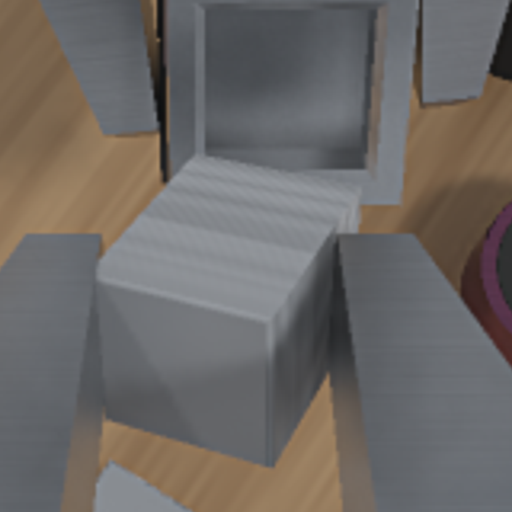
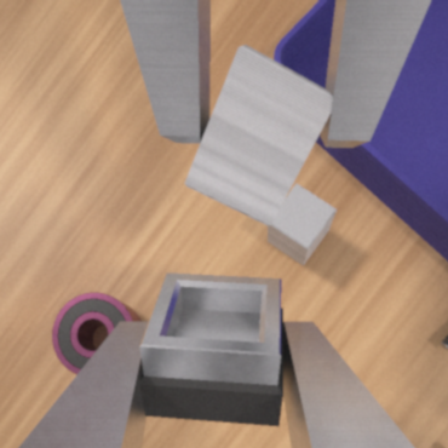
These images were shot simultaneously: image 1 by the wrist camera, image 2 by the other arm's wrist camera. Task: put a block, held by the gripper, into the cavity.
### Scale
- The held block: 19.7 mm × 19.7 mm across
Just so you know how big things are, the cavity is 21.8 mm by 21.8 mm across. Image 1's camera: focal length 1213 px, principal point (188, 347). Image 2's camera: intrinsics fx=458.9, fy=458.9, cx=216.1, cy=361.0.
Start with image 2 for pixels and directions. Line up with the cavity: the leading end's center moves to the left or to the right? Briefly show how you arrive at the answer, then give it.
Leading end at (230, 194), cavity at (216, 308)
Gap along the axis ≈ 25.5 mm
Pushed straight in, it lands at (228, 290)
Its miss has a component of 11.7 px to the right
Scale that way ≈ 3.92 px/mm
Offset = 11.7 / 3.92 = 3.0 mm
Final answer: left
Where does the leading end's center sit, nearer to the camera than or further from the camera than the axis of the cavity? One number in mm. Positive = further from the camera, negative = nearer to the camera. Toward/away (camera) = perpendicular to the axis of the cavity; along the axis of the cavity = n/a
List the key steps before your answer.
Image 2: leading end at (230, 194), cavity at (216, 308)
Image 1: leading end at (277, 241), cavity at (288, 95)
Let g be the gap along the axis, d the offset away from image 2's camera, and s the offset to the right in image 2
s ≈ 3.0 mm
In image 2 it looks 25.5 mm out along the axis: 0.81 g + 0.58 d - 0.01 s = 25.5
In image 1 it looks 16.2 mm out along the axis: 0.34 g + 0.94 d - 0.06 s = 16.2
Solving: g = 25.7 mm, d = 8.1 mm
Final answer: +8.1
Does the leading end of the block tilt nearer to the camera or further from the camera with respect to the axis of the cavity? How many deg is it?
nearer, 5 degrees
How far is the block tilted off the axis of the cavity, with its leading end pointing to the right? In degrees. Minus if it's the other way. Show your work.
Leading end at (230, 194)
20 mm back along its center line: (272, 101)
If it were straight, that would be at (231, 93)
The difference has a component of 42.0 px to the right
At about 5.06 px/mm, that's 42.0 / 5.06 = 8.3 mm
Its tail end leans asin(8.3 / 20) = 25° that way, so its leading end points to the left
Final answer: -25
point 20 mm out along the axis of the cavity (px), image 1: (296, 155)
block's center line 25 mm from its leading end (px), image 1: (185, 369)
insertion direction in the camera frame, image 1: [0.02, -0.52, 0.85]
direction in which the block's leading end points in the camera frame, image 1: [0.42, -0.58, 0.70]
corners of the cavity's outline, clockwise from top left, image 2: (180, 282), (262, 286), (259, 338), (165, 333)
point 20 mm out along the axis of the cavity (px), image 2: (216, 233)
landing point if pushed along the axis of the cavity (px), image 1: (269, 156)
